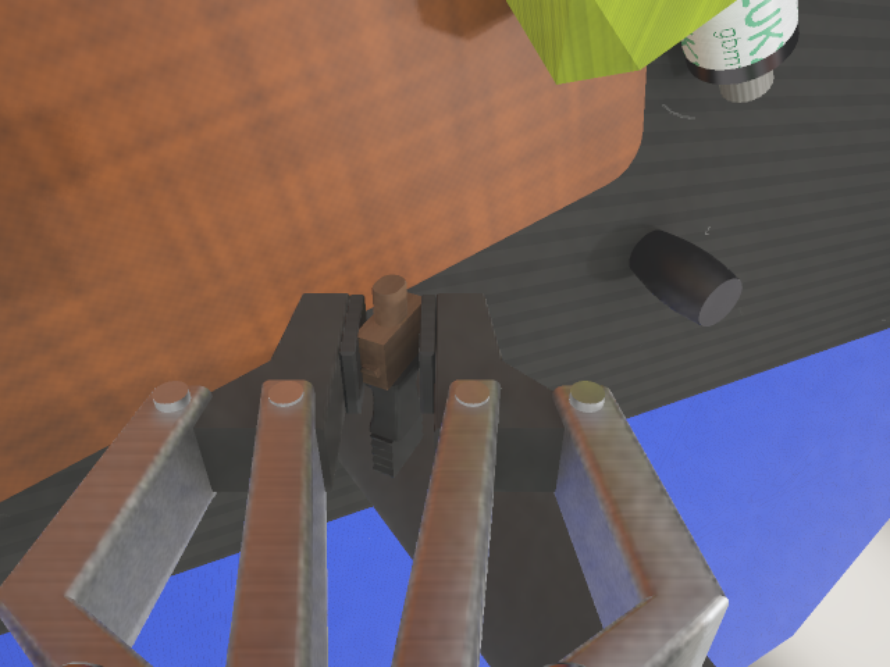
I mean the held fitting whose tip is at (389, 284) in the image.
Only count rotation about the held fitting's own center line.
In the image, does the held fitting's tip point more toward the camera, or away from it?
Toward
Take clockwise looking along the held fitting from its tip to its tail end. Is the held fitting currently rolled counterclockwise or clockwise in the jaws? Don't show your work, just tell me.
Clockwise
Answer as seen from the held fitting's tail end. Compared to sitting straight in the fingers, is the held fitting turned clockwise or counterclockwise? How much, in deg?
25.9° counterclockwise
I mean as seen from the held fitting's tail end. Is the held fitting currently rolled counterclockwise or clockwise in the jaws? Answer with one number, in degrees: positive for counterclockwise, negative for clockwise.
25.9
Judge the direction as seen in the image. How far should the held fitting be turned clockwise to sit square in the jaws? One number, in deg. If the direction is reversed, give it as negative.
-25.9
